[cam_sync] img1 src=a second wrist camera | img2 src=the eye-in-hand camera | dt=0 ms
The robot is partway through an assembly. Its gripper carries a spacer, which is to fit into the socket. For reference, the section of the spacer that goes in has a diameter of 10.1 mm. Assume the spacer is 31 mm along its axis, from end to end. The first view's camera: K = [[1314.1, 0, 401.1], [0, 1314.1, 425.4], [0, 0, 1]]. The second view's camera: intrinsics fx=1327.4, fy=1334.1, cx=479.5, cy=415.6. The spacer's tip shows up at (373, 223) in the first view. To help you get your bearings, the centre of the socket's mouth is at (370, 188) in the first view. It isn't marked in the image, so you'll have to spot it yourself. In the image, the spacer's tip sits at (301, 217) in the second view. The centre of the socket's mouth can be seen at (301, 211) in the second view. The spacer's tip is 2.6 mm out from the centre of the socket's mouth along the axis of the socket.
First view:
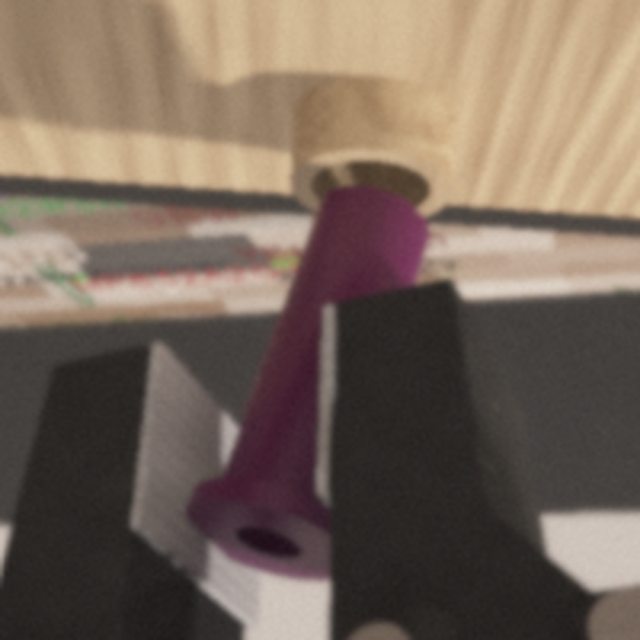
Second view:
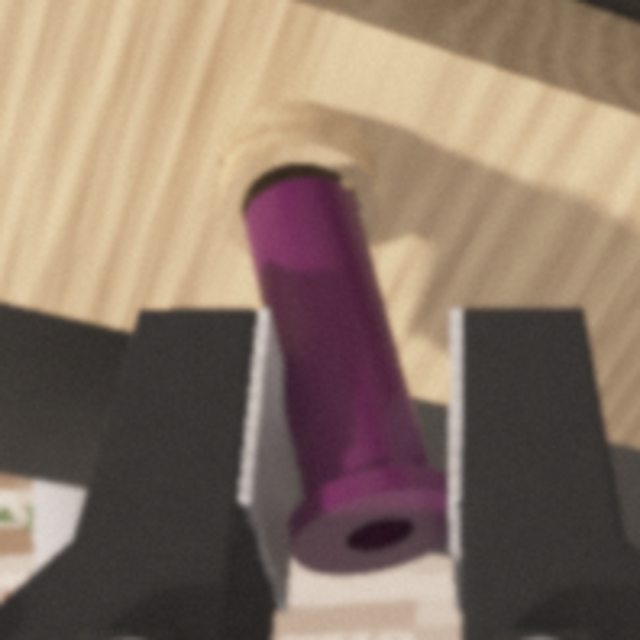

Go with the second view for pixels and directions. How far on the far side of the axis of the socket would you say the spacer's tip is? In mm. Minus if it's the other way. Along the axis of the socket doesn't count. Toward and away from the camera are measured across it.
-1
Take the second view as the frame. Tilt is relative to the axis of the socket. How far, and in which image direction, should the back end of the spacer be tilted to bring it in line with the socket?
9° to the left
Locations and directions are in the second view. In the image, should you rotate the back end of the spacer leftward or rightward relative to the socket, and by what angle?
Leftward, 9°
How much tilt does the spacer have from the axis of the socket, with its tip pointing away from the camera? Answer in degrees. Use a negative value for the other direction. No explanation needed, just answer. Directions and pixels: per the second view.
-14
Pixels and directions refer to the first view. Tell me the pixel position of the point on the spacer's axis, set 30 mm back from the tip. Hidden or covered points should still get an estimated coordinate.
(272, 530)
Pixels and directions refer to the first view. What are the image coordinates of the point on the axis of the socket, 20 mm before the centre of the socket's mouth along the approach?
(361, 409)
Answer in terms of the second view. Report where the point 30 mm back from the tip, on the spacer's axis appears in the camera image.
(377, 522)
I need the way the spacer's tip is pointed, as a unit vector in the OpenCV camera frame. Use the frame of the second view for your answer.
[-0.26, -0.84, 0.48]
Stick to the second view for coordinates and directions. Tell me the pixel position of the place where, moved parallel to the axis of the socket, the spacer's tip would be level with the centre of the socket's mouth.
(300, 199)
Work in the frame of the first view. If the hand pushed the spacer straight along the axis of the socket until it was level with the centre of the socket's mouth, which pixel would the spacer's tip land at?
(375, 195)
